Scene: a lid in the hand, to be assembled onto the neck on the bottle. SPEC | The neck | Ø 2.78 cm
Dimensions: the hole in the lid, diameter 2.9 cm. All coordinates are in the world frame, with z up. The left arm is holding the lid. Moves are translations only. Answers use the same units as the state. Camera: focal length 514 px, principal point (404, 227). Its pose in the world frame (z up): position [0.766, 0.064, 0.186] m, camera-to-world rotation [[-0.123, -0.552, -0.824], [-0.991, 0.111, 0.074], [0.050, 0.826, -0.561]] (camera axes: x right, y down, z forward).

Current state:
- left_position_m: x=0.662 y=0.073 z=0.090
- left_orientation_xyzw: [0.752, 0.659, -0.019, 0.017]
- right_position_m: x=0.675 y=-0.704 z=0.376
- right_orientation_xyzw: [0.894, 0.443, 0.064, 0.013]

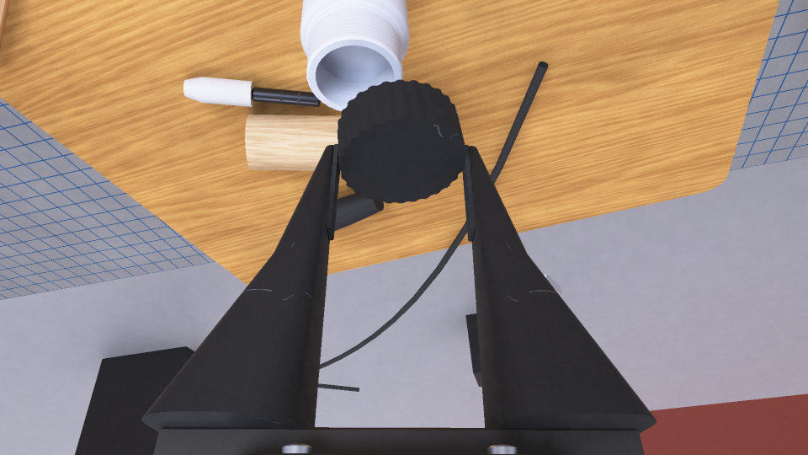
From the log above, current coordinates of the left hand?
x=0.662 y=0.073 z=0.090
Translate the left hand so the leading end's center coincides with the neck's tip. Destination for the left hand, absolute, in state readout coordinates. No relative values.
x=0.667 y=0.084 z=0.073
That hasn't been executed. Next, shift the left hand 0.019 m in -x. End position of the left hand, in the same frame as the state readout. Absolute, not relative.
x=0.643 y=0.073 z=0.090
